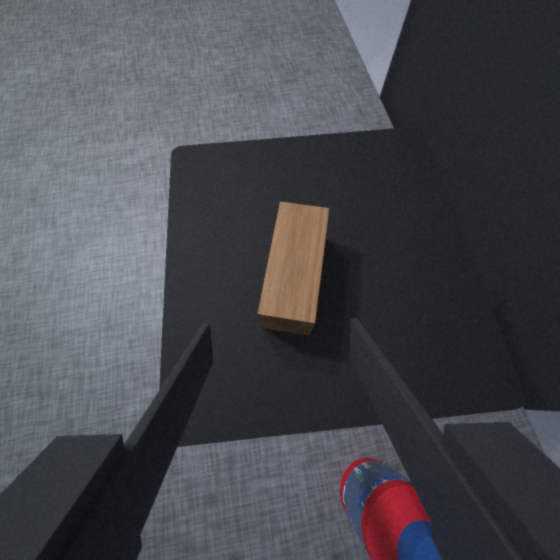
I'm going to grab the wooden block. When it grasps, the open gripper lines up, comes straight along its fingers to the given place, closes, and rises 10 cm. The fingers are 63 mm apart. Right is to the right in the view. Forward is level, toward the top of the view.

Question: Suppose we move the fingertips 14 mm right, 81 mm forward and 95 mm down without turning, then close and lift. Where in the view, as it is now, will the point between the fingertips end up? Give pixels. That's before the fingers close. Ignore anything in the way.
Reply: [298, 265]

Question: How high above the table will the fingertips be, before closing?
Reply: 52 mm

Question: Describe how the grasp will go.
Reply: It's held firmly, and lifts cleanly.

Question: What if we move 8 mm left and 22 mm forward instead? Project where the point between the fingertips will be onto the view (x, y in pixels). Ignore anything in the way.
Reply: [264, 293]

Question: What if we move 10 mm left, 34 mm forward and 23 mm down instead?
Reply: [264, 287]

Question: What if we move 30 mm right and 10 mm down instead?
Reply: [342, 343]
